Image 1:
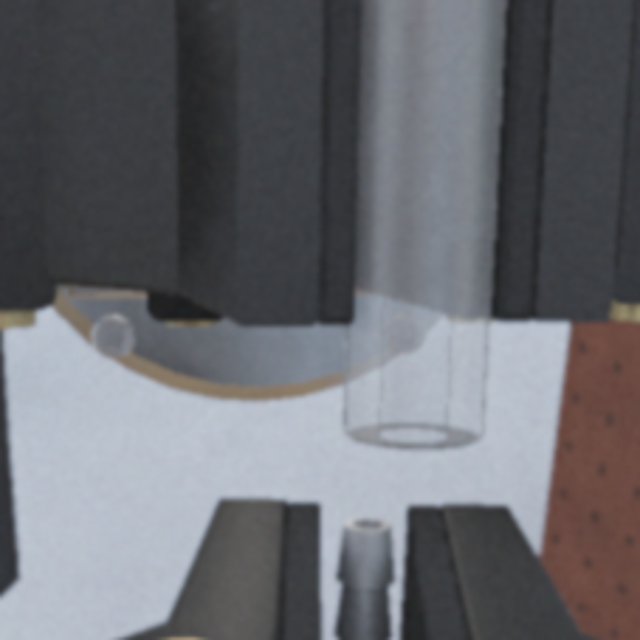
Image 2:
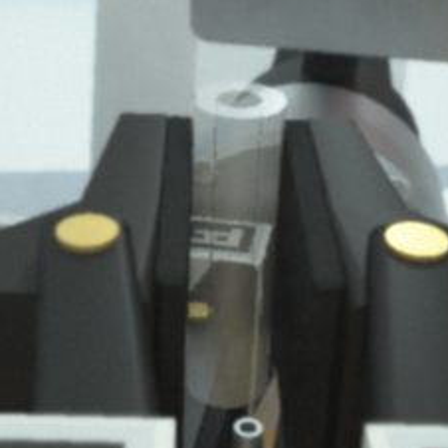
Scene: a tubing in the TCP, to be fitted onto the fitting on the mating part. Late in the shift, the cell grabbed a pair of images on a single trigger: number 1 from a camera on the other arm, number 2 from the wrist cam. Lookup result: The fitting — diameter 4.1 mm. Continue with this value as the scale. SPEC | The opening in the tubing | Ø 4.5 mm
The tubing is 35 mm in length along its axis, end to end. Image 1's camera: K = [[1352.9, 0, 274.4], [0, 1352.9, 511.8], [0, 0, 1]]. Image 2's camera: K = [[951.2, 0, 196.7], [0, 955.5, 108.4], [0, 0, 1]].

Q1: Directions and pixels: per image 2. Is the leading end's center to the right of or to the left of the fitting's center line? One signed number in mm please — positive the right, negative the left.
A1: -2.8
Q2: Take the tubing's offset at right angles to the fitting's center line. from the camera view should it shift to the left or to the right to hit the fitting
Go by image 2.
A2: to the right
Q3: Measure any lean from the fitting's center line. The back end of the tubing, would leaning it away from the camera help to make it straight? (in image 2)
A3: Yes
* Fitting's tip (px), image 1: [367, 523]
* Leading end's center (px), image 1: [413, 435]
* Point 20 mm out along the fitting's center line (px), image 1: [380, 223]
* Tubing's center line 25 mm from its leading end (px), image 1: [427, 38]
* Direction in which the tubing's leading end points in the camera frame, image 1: [-0.01, 0.97, 0.26]
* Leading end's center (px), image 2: [225, 381]
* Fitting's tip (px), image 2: [248, 427]
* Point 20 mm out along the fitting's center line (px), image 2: [255, 275]
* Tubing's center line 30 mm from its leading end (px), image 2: [237, 141]
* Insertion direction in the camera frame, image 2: [-0.02, 0.94, 0.35]
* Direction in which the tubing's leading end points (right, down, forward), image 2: [-0.03, 0.92, 0.39]
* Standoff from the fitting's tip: 6.1 mm
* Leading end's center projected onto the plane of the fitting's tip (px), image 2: [224, 426]
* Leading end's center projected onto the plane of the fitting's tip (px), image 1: [408, 523]
